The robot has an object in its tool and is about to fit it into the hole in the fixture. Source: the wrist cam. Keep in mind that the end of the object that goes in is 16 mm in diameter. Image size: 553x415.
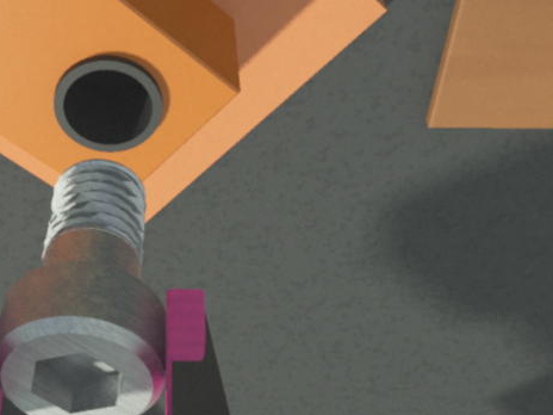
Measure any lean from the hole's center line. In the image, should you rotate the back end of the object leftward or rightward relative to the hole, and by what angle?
Rightward, 2°

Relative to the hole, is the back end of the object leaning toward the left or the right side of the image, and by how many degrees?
Toward the left side, 2 degrees

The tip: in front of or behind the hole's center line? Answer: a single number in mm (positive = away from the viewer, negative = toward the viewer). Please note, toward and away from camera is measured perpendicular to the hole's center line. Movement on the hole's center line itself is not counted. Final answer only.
-3.7

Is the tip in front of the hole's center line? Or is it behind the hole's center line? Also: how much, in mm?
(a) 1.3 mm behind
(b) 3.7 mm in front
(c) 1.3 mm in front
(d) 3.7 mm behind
b
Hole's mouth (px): (107, 108)
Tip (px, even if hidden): (101, 193)
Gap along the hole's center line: 29.9 mm
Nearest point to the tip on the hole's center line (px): (101, 210)
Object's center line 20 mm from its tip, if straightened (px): (95, 275)
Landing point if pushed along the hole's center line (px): (108, 92)
